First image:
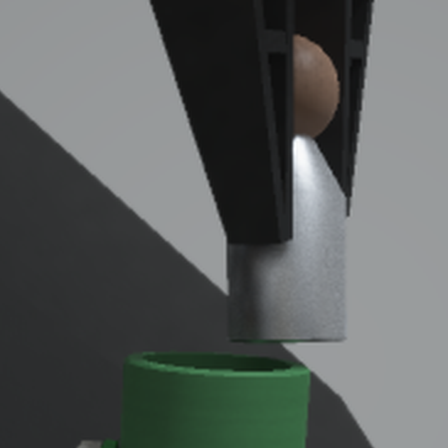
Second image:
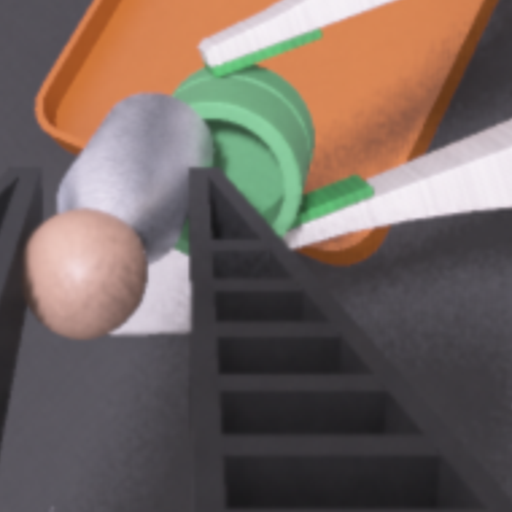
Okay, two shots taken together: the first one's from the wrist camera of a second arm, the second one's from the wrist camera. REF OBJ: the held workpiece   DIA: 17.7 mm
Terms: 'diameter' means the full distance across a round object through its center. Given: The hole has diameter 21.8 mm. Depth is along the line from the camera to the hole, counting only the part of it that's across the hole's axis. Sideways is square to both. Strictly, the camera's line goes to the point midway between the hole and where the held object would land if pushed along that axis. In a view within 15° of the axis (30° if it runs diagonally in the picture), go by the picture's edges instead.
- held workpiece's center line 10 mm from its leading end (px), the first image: x=286, y=274
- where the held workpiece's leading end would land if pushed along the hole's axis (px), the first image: x=285, y=362
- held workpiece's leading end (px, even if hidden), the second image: x=157, y=144
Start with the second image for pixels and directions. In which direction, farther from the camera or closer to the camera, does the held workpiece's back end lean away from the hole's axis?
farther
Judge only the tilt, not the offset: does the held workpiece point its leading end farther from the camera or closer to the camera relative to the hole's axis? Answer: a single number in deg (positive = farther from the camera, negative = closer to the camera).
-5
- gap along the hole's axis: 3 mm
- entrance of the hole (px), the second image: x=214, y=184
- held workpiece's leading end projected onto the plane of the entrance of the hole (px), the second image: x=161, y=137
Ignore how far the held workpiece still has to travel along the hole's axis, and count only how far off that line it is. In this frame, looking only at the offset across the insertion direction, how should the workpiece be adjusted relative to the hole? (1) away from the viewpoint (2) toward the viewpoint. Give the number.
1
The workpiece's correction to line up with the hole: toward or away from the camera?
Away
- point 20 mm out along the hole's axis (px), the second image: x=189, y=239
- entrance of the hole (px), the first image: x=218, y=361
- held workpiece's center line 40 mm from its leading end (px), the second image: x=77, y=286
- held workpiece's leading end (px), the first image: x=287, y=341
